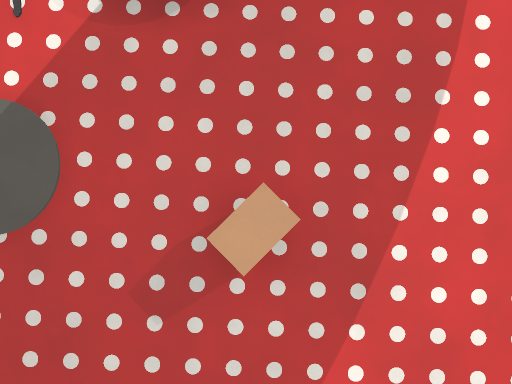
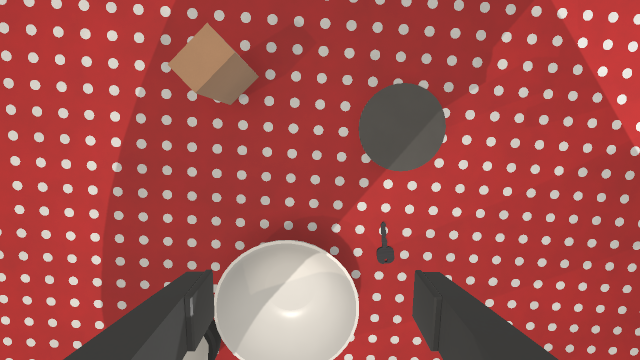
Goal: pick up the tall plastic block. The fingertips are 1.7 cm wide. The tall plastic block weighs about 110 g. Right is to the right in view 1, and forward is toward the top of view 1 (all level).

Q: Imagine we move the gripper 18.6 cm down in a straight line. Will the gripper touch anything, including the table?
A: No.
